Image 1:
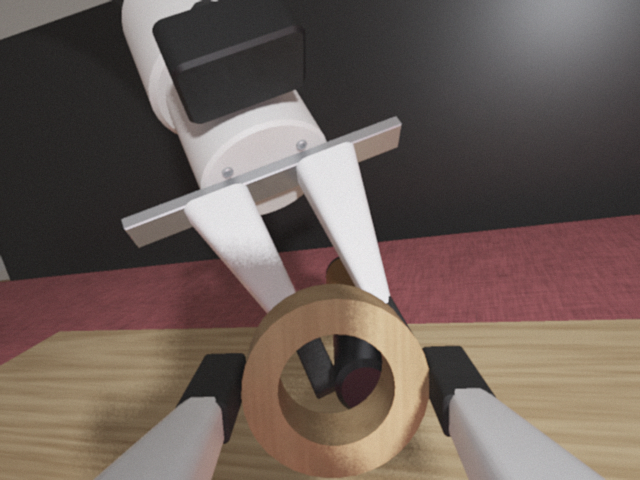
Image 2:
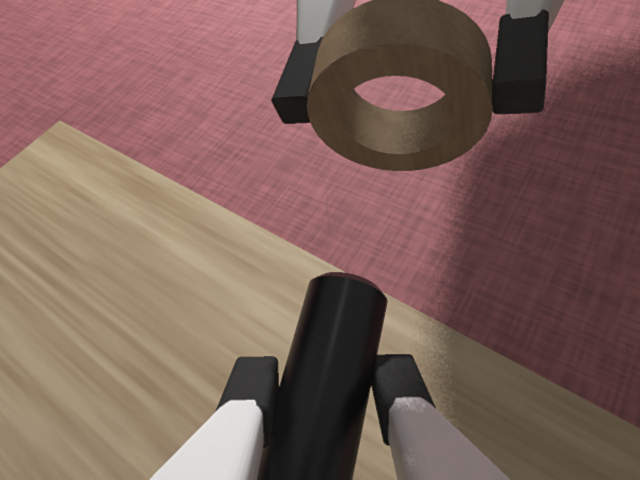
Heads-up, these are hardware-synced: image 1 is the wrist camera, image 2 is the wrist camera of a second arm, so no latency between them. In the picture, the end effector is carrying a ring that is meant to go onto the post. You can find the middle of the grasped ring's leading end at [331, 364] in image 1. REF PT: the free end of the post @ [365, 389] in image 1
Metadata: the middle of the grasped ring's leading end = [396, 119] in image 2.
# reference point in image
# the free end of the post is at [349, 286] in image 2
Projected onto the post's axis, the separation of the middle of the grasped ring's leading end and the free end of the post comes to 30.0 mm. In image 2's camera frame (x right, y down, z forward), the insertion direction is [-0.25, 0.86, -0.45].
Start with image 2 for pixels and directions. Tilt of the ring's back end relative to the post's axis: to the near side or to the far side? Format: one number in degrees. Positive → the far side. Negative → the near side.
-1.7

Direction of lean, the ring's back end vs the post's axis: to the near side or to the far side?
near side

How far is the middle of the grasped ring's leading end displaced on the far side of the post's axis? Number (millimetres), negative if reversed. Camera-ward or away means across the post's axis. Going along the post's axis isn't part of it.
-26.0

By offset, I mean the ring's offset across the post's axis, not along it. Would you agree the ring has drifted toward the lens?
Yes

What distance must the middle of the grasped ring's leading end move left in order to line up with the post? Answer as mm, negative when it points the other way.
1.4

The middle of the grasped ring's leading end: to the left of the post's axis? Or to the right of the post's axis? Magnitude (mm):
right, 1.4 mm

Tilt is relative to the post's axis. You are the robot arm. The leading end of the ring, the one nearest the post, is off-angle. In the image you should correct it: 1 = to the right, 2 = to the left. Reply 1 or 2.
2

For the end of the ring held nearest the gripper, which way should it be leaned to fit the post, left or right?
right
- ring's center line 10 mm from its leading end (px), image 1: [335, 383]
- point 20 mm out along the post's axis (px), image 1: [372, 428]
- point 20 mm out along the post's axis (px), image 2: [366, 216]
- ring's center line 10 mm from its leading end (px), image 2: [399, 84]
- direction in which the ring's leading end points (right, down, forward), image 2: [-0.15, 0.89, -0.43]
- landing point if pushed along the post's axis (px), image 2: [368, 237]
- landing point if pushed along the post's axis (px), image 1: [329, 318]

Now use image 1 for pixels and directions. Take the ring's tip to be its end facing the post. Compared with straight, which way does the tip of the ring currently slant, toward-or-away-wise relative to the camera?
Away from the camera

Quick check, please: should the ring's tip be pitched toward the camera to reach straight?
Yes
